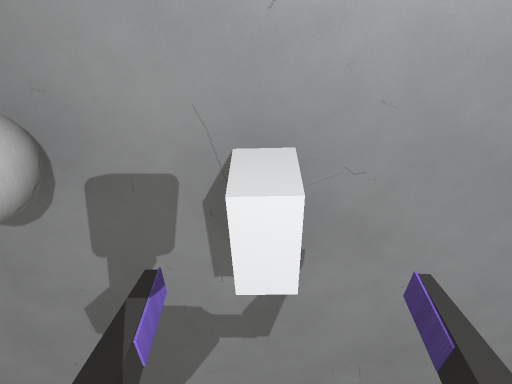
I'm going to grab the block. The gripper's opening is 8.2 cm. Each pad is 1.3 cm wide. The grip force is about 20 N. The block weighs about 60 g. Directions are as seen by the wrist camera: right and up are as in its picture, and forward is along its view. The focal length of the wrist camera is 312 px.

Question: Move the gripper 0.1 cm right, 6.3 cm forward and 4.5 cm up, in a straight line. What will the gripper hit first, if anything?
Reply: The table

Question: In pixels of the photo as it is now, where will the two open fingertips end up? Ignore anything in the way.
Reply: (200, 163) and (352, 166)
